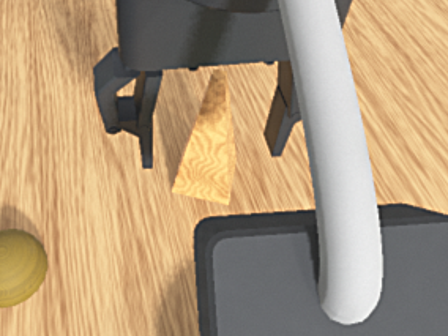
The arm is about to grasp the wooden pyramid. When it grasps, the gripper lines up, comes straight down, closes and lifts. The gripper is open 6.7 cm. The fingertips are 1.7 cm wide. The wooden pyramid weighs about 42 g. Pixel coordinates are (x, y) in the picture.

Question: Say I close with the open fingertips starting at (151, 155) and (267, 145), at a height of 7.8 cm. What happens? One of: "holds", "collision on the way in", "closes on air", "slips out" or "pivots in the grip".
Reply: closes on air
